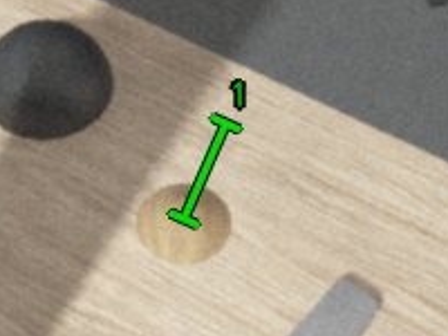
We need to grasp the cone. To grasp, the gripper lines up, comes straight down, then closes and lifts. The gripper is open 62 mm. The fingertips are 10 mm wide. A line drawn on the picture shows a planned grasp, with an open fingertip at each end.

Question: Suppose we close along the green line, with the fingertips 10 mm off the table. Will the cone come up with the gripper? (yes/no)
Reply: no
